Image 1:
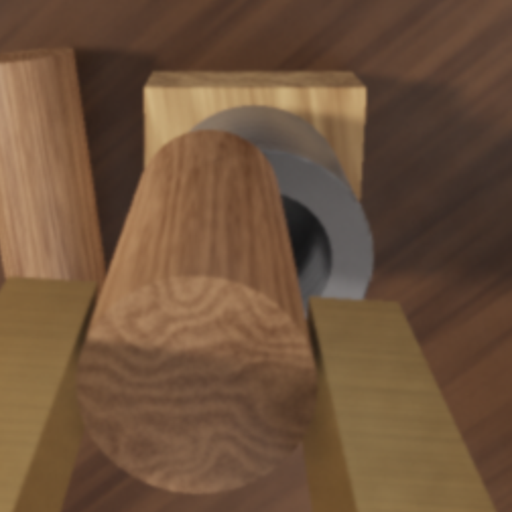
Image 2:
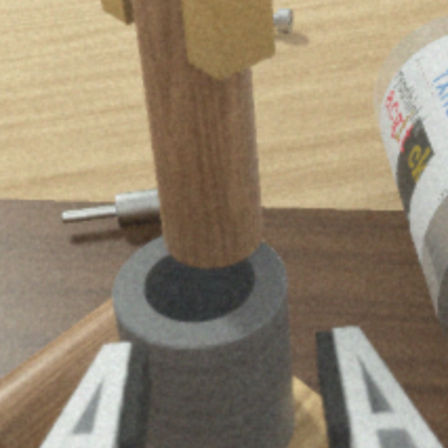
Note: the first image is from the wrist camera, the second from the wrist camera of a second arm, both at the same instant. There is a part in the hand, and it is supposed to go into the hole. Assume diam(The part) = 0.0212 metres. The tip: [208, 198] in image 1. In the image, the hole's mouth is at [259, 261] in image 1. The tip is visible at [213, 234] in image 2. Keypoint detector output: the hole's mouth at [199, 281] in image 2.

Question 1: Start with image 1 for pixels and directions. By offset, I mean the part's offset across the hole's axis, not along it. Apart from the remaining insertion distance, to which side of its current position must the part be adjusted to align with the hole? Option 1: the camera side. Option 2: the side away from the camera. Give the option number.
2
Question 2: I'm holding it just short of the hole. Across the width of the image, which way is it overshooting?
To the left.
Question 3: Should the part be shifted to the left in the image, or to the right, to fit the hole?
It should be shifted to the right.
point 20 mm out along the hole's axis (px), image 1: [264, 310]
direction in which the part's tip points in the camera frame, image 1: [0.04, -0.31, 0.95]
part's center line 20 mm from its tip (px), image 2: [205, 156]
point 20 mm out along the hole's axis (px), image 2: [190, 201]
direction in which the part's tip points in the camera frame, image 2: [0.06, 0.89, 0.45]
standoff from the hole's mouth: 1.4 mm
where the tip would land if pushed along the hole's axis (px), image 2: [214, 239]
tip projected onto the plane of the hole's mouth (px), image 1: [209, 196]
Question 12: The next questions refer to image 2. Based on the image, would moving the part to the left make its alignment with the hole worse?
No
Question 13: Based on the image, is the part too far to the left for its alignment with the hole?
No
